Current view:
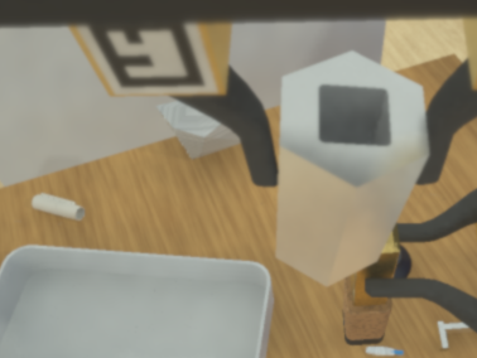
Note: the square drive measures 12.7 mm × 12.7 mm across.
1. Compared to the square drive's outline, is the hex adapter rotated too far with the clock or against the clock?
with
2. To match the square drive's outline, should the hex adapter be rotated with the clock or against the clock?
against
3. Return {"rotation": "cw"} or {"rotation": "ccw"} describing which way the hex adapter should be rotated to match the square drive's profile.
{"rotation": "ccw"}
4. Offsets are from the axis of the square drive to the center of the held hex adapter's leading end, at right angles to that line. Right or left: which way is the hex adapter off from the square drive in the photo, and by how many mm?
Left, 13.8 mm
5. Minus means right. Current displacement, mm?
13.8 mm
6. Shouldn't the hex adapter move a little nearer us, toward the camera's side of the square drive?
No
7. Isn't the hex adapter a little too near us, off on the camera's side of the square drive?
Yes
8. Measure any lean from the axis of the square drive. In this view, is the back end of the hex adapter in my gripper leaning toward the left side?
No
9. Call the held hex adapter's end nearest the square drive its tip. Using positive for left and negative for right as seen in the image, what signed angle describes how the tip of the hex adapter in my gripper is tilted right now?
7°
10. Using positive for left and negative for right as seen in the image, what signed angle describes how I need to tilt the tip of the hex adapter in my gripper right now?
-7°
